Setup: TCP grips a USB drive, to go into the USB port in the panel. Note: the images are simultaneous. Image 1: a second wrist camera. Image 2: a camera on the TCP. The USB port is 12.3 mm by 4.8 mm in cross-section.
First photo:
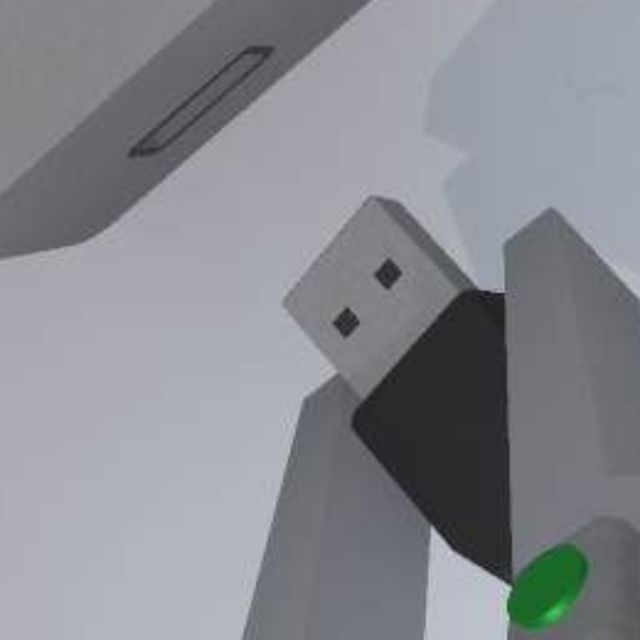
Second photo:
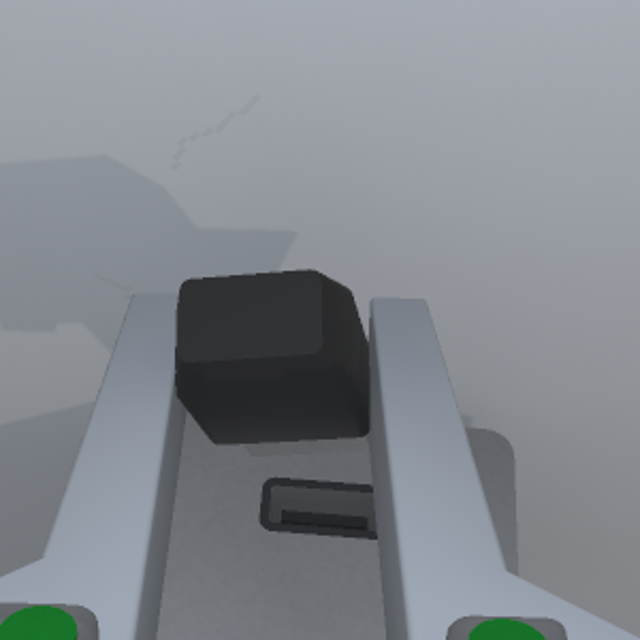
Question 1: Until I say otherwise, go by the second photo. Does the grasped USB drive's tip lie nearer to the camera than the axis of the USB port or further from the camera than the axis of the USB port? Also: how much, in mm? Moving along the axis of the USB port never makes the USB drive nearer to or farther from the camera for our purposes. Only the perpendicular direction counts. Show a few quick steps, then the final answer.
The second photo: tip at (309, 432), USB port at (325, 508)
The first photo: tip at (338, 251), USB port at (201, 102)
Let g be the gap along the axis, d the offset away from the second photo's camera, and s the offset to the right in the second photo
s ≈ -2.2 mm
In the second photo it looks 7.3 mm out along the axis: 0.51 g + 0.86 d + 0.01 s = 7.3
In the first photo it looks 15.9 mm out along the axis: 0.97 g + 0.23 d + 0.07 s = 15.9
Solving: g = 16.9 mm, d = -1.5 mm
Final answer: nearer, 1.5 mm
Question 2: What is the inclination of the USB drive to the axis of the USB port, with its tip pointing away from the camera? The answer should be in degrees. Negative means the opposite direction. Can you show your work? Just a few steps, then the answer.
Tip at (309, 432)
30 mm back along its center line: (252, 320)
If it were straight, that would be at (321, 228)
The difference has a component of 82.7 px nearer to the camera
At about 9.47 px/mm, that's 82.7 / 9.47 = 8.7 mm
Its tail end leans asin(8.7 / 30) = 17° that way, so its tip points further from the camera
Final answer: 17
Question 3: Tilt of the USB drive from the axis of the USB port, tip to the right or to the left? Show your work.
Tip at (309, 432)
30 mm back along its center line: (252, 320)
If it were straight, that would be at (321, 228)
The difference has a component of 60.9 px to the left
At about 12.46 px/mm, that's 60.9 / 12.46 = 4.9 mm
Its tail end leans asin(4.9 / 30) = 9° that way, so its tip points to the right
Final answer: right
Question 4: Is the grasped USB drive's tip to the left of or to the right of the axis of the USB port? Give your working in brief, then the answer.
Tip at (309, 432), USB port at (325, 508)
Gap along the axis ≈ 16.9 mm
Pushed straight in, it lands at (304, 518)
Its miss has a component of 20.0 px to the left
Scale that way ≈ 9.09 px/mm
Offset = 20.0 / 9.09 = 2.2 mm
Final answer: left
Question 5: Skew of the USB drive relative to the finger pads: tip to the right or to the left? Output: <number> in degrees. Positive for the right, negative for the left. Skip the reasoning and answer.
10
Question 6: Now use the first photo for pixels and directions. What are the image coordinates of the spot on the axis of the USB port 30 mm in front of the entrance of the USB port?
(420, 392)
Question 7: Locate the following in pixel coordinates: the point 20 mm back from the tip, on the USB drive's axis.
(495, 430)
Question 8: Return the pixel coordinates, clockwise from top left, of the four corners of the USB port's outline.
(136, 149), (244, 53), (265, 55), (160, 147)
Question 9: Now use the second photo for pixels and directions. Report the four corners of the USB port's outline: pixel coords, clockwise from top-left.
(271, 485), (382, 494), (380, 531), (268, 522)
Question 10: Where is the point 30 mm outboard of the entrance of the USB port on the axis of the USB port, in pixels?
(339, 342)
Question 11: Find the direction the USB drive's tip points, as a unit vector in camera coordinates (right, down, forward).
[0.20, 0.36, 0.91]
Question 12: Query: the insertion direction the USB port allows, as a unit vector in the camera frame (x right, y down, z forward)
[0.01, 0.61, 0.79]
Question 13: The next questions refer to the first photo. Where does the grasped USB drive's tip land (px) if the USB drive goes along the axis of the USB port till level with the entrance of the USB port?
(213, 85)
